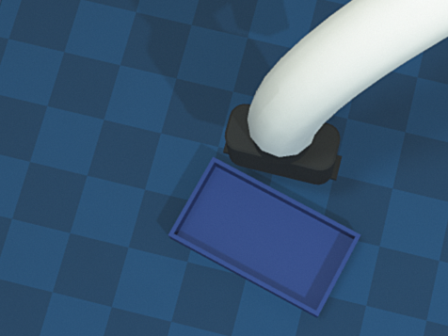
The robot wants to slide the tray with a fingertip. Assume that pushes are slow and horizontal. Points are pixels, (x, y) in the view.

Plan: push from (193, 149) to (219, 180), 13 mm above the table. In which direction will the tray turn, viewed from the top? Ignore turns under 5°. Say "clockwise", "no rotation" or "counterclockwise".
no rotation
